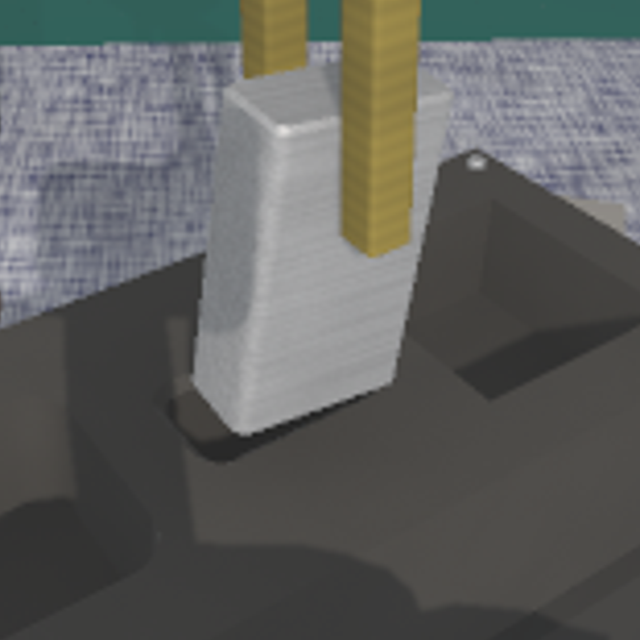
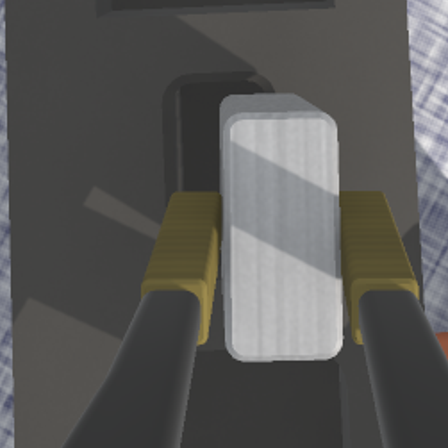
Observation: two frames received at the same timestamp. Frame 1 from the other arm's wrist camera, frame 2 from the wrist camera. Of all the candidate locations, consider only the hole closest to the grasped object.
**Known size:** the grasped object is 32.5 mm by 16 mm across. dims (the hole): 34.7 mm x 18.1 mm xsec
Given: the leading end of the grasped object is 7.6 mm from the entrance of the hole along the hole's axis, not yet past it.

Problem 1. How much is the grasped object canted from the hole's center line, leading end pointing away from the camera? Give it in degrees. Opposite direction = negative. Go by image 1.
-1

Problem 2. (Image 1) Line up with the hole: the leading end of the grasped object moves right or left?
left

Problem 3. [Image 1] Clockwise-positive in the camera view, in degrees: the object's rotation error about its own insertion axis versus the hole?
2°

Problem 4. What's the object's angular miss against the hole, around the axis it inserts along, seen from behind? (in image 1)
2 degrees clockwise

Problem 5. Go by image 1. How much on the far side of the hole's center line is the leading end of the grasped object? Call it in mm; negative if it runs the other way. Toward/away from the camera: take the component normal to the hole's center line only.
-6.4

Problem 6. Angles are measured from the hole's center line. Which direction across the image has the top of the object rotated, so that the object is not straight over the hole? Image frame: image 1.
Right

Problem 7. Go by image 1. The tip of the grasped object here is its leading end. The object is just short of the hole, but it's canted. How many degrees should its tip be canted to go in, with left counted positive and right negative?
-5°
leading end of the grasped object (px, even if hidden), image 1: (293, 382)
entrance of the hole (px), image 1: (267, 389)
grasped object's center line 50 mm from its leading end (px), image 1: (335, 119)
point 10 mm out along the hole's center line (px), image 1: (268, 344)
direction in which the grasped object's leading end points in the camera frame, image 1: [-0.07, 0.87, 0.49]
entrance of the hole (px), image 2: (222, 175)
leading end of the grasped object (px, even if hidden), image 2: (263, 184)
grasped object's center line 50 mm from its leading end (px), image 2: (280, 228)
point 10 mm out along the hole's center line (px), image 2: (220, 186)
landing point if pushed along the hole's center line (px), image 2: (263, 175)
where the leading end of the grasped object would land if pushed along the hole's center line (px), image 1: (291, 416)

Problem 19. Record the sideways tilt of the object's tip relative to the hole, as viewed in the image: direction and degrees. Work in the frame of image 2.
Left, 2°

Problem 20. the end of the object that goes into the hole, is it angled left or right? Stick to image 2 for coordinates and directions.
left

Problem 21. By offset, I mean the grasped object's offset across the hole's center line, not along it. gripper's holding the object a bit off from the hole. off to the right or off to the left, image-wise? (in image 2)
to the right

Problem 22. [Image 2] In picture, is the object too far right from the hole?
Yes
